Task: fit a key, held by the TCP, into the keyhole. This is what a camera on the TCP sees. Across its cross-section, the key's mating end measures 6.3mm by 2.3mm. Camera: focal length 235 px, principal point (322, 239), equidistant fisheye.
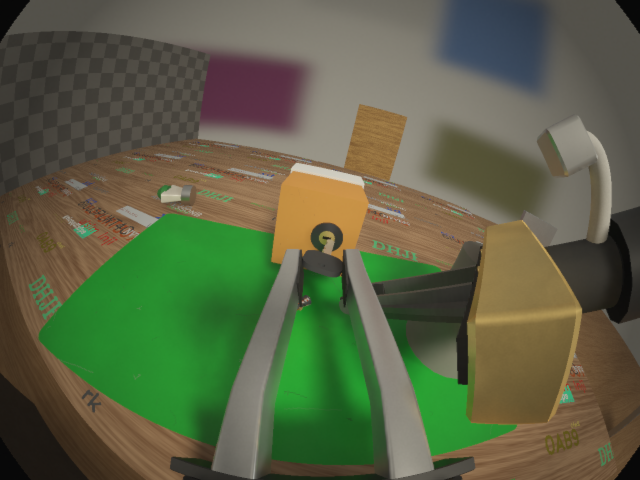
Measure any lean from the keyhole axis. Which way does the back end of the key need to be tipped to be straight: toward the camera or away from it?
The back end needs to be tipped away from the camera.
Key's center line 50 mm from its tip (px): (321, 265)
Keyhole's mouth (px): (326, 238)
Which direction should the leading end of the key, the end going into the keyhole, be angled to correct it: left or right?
left
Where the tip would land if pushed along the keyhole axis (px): (330, 240)
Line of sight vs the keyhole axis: 28 degrees
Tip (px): (330, 240)
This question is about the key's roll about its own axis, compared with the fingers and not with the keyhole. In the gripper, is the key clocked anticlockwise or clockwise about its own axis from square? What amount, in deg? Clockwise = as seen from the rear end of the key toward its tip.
Unclear from this view: probably between 32 degrees clockwise and 1 degree anticlockwise. A closer look or another angle would help.
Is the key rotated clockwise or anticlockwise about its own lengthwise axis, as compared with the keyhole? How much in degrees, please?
Can't tell exactly from this view: probably between 22 degrees clockwise and 11 degrees anticlockwise. I'd look again from closer, or from another side.
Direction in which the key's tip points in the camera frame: [0.13, -0.28, 0.95]
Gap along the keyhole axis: 0.5 mm
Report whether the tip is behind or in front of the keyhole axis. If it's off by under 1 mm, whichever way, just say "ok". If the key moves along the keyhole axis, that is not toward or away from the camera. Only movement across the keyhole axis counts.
Behind
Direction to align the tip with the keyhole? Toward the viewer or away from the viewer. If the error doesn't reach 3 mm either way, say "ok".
ok
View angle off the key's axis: 18 degrees
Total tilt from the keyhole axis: 12 degrees
